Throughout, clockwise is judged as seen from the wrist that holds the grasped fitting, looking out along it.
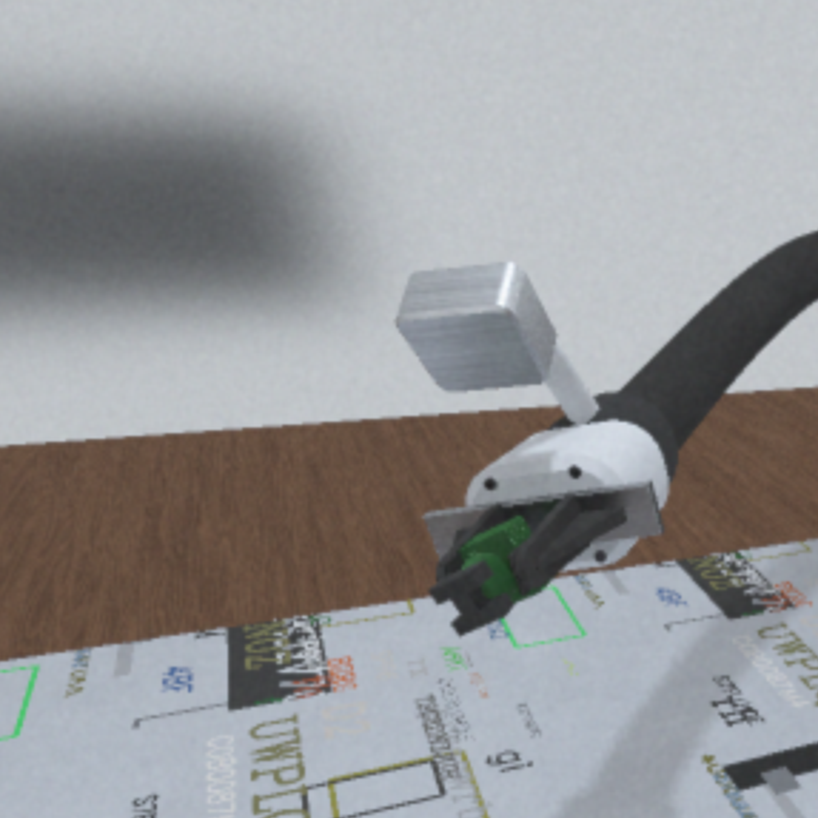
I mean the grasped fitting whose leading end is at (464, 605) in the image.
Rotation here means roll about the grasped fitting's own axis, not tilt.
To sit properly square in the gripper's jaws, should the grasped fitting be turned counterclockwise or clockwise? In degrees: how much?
counterclockwise, 15.4°

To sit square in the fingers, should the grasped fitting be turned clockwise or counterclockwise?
counterclockwise
